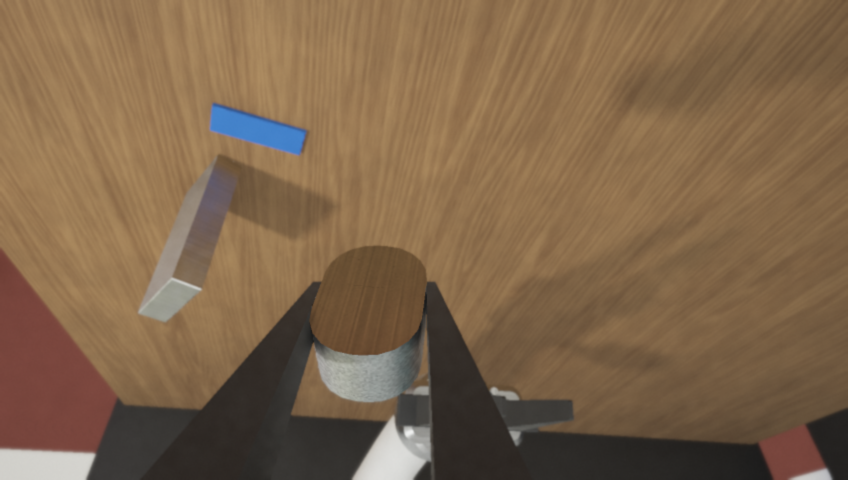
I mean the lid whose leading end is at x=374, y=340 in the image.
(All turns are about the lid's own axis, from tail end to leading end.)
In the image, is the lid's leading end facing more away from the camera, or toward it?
away

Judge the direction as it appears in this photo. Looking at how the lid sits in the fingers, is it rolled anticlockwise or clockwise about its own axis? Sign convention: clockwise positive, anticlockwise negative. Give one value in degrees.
6

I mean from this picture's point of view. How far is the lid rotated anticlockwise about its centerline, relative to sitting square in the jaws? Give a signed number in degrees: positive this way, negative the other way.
-6
